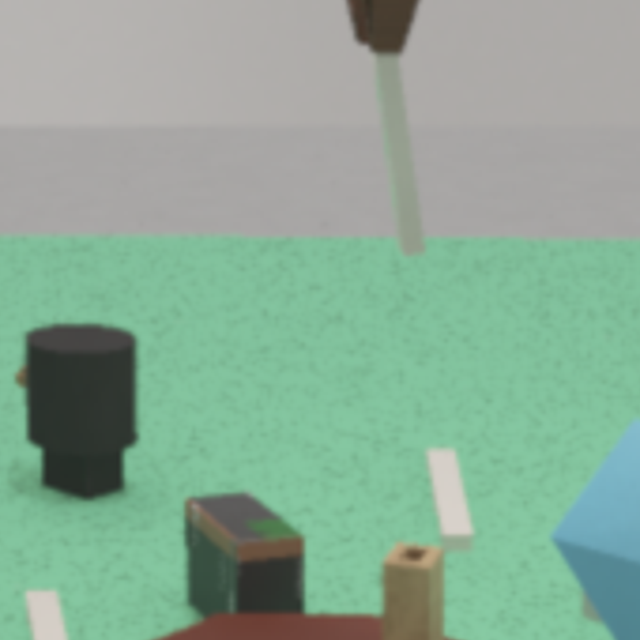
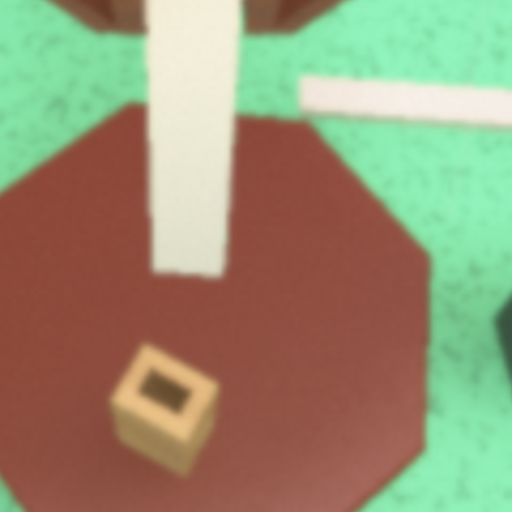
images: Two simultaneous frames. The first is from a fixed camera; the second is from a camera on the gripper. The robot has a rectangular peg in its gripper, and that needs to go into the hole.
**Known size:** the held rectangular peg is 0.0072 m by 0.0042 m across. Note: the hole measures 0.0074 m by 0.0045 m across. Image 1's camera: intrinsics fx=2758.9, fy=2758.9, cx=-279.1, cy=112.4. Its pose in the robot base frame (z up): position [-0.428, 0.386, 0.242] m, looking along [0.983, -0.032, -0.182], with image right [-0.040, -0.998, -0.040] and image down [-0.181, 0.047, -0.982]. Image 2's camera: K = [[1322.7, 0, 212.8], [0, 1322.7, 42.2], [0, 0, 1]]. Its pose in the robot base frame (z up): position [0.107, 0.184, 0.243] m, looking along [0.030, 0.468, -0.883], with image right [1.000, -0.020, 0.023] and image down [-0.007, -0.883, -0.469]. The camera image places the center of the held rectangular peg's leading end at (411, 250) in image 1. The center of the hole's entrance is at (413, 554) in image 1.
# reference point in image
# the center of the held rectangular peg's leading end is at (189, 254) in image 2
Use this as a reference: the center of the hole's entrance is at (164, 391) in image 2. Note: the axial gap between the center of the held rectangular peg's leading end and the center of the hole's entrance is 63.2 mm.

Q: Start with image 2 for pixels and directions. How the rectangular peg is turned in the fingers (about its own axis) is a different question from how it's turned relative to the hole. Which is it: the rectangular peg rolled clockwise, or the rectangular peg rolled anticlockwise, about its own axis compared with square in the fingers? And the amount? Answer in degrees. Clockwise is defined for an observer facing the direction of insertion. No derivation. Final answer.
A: Clockwise, 5°
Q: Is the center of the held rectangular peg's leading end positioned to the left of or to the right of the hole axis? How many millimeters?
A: Right, 3.3 mm
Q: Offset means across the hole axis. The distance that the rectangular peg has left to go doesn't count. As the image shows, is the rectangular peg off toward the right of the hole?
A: Yes
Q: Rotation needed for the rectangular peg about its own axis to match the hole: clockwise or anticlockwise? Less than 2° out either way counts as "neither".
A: Clockwise
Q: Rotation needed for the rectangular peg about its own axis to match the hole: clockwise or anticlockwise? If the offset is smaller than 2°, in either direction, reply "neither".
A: Clockwise
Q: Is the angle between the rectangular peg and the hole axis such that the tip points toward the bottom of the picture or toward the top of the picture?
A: Down
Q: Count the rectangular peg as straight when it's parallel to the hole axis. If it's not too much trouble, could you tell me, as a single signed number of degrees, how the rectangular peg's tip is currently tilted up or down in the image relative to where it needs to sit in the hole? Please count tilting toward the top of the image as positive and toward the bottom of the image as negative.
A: -8°
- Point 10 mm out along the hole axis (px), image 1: (413, 507)
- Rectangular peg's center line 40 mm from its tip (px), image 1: (385, 58)
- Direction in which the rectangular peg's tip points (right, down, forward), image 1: [0.18, 0.97, 0.18]
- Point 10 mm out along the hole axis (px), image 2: (164, 375)
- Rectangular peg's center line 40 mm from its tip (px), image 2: (194, 31)
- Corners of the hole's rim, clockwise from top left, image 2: (150, 366), (194, 390), (179, 417), (135, 392)
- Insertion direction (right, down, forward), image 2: [-0.02, 0.47, 0.88]
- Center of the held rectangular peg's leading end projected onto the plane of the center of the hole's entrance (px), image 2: (186, 393)
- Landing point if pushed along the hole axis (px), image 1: (410, 548)
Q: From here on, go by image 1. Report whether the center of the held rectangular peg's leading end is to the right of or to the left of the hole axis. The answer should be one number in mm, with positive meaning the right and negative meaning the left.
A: -0.6
